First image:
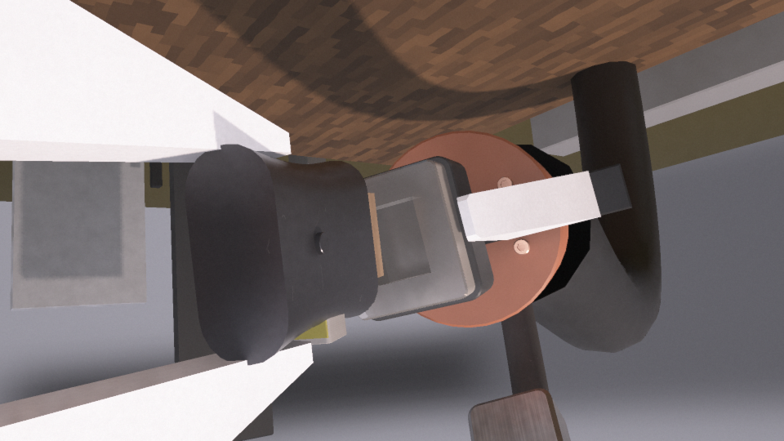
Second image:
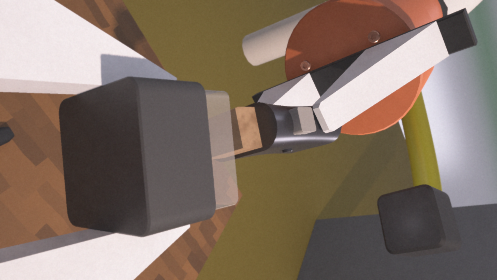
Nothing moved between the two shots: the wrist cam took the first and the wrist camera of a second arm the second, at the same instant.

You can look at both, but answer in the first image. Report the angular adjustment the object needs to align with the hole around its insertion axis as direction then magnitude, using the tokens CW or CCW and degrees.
CCW 8
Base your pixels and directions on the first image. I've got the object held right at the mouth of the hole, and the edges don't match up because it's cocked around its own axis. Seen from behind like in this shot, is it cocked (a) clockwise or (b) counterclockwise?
a
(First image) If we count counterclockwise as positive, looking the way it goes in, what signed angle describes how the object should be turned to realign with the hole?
8°
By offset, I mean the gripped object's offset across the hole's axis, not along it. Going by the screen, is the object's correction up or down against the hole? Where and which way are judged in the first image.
The correction is down on the screen.
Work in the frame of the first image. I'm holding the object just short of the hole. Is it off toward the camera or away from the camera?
It's off away from the camera.
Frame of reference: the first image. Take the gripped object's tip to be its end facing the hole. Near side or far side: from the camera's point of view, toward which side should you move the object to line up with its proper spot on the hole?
Near side
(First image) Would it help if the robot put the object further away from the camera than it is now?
No
